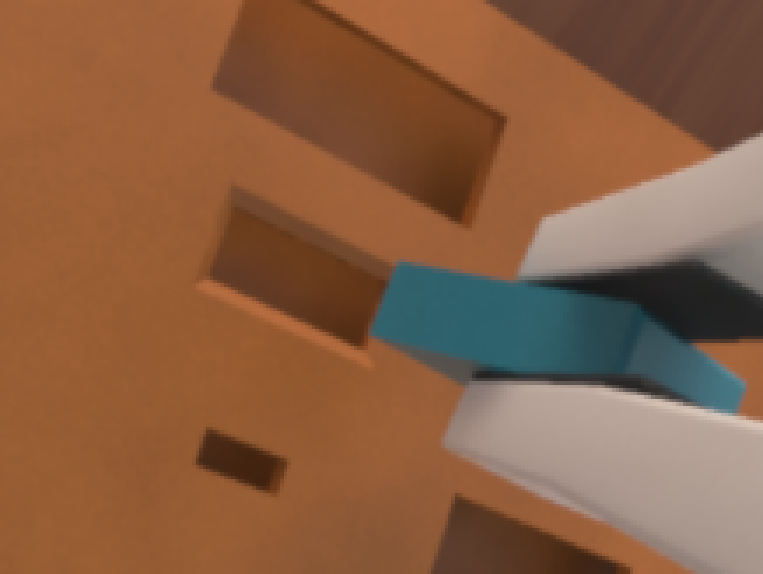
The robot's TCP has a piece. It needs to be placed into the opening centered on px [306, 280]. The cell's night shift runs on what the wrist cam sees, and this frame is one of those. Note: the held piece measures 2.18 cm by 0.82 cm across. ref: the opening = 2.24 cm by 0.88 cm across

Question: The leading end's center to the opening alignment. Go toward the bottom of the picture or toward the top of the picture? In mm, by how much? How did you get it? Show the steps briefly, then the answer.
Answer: Leading end at [438, 332], opening at [306, 280]
Gap along the axis ≈ 13.0 mm
Pushed straight in, it lands at [370, 331]
Its miss has a component of 52.5 px toward the bottom of the picture
Scale that way ≈ 8.68 px/mm
Offset = 52.5 / 8.68 = 6.0 mm
Final answer: up, 6.0 mm

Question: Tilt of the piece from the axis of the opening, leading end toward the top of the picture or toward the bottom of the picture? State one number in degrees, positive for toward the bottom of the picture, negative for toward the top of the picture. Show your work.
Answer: Leading end at [438, 332]
20 mm back along its center line: [595, 368]
If it were straight, that would be at [568, 333]
The difference has a component of 37.1 px toward the bottom of the picture
At about 10.49 px/mm, that's 37.1 / 10.49 = 3.5 mm
Its rear end leans asin(3.5 / 20) = 10° that way, so its leading end points toward the top of the picture
Final answer: -10

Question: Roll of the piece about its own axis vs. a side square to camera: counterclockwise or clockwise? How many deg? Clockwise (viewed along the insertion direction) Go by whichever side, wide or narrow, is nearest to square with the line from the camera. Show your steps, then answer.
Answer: Across its leading end, its midline runs from [427, 360] to [449, 303]
Square to the camera, that would run from [431, 361] to [446, 302]
So it's rolled about 11° clockwise
Final answer: clockwise, 11 degrees

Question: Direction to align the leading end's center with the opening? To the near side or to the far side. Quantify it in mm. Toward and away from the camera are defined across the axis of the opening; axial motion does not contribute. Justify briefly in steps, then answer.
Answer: Leading end at [438, 332], opening at [306, 280]
Gap along the axis ≈ 13.0 mm
Pushed straight in, it lands at [370, 331]
Its miss has a component of 63.6 px to the far side
Scale that way ≈ 7.34 px/mm
Offset = 63.6 / 7.34 = 8.7 mm
Final answer: near side, 8.7 mm

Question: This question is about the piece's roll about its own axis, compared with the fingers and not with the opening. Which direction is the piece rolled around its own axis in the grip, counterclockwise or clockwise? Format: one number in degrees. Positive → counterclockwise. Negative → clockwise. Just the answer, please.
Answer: +4

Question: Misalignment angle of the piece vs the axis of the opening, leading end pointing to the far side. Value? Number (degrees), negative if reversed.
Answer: -12

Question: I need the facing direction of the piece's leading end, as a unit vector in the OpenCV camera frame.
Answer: [-0.62, -0.22, 0.76]

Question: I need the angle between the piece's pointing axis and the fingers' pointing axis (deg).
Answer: 29 degrees

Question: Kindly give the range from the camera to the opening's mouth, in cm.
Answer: 14.8 cm

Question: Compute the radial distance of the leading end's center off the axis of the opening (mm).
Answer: 10.6 mm
